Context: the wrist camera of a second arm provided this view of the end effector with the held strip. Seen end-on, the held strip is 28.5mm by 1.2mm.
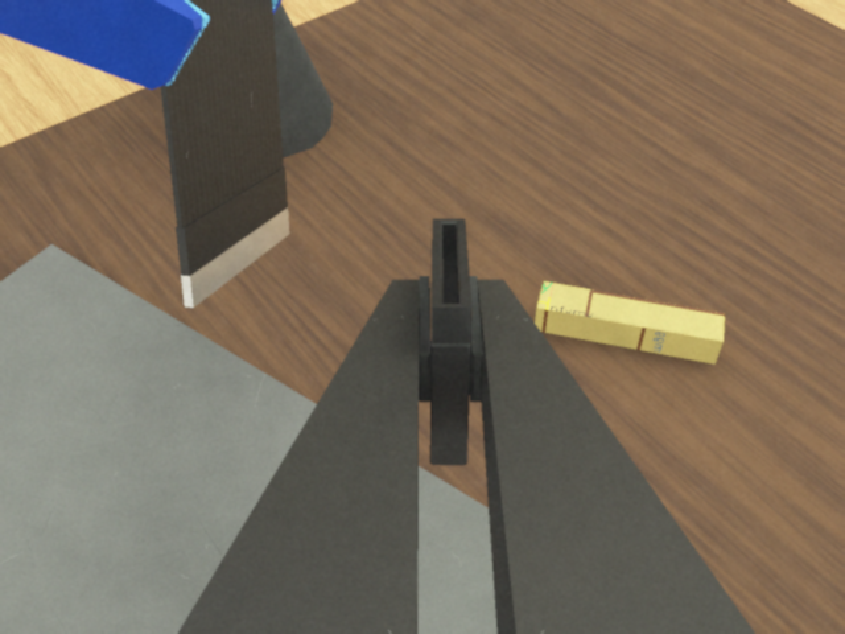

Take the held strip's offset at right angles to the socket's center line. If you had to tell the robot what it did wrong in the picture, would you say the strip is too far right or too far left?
I'd say it's too far left.
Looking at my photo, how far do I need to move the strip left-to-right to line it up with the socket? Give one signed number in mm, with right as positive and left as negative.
+28.3 mm
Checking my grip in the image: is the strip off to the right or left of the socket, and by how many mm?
Left, 28.3 mm
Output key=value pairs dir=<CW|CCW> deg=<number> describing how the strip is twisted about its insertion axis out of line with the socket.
dir=CW deg=15
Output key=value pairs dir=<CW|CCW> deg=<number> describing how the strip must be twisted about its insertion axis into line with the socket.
dir=CCW deg=15
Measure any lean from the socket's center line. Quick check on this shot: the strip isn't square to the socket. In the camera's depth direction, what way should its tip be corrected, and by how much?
Away from the camera, 2°
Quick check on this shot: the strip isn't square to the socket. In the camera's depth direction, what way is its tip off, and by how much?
Toward the camera, 2°
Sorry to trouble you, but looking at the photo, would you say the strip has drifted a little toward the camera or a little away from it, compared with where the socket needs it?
toward
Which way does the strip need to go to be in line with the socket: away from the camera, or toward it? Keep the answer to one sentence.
It needs to go away from the camera.
